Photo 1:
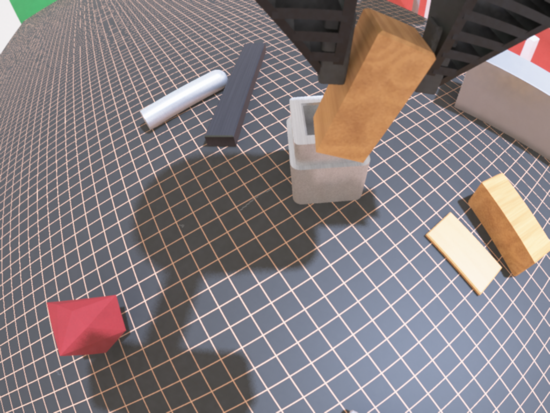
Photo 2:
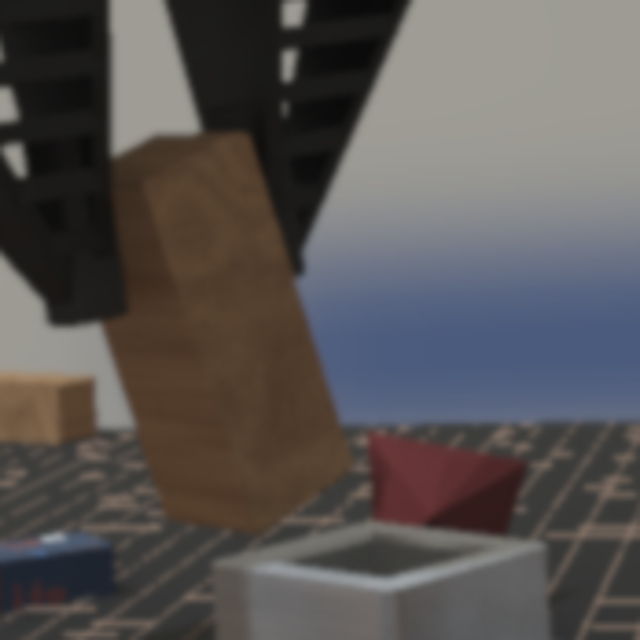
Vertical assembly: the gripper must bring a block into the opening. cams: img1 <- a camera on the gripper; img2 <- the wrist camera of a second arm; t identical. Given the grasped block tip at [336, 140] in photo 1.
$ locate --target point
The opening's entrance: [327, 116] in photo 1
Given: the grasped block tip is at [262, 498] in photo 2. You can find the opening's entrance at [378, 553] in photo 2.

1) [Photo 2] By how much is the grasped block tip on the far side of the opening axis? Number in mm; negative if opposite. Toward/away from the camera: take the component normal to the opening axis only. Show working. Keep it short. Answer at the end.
Photo 2: tip at [262, 498], opening at [378, 553]
Photo 1: tip at [336, 140], opening at [327, 116]
Let g be the gap along the axis, d the offset away from photo 2's camera, and s the offset to the right in photo 2
s ≈ -13.5 mm
In photo 2 it looks 7.2 mm out along the axis: 0.98 g + 0.2 d + 0.01 s = 7.2
In photo 1 it looks -8.1 mm out along the axis: 0.76 g - 0.53 d + 0.38 s = -8.1
Solving: g = 4.9 mm, d = 12.6 mm
Answer: 12.6
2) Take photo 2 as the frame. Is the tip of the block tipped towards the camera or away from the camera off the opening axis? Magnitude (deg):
Away, 13 degrees
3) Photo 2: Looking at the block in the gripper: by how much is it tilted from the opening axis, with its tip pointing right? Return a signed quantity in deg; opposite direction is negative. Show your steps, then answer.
Tip at [262, 498]
30 mm back along its center line: [187, 273]
If it were straight, that would be at [249, 252]
The difference has a component of 60.7 px left
At about 8.3 px/mm, that's 60.7 / 8.3 = 7.3 mm
Its top leans asin(7.3 / 30) = 14° that way, so its tip points right
Answer: 14
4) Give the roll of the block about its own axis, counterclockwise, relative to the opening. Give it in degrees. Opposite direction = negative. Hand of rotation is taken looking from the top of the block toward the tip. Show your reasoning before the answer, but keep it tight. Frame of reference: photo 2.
Across its tip, its midline runs from [218, 528] to [304, 469]
Matched to the opening, that would run from [221, 529] to [301, 468]
So it's rolled about 4° clockwise
Answer: -4
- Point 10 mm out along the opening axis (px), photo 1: [328, 96]
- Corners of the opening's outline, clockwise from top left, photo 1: [302, 104], [345, 102], [354, 131], [307, 133]
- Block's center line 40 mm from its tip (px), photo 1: [392, 43]
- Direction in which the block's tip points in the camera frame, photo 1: [-0.24, 0.51, 0.83]
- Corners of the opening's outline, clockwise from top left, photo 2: [269, 559], [372, 532], [488, 547], [386, 576]
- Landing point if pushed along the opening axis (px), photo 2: [264, 538]
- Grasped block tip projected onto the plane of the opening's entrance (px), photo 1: [335, 150]
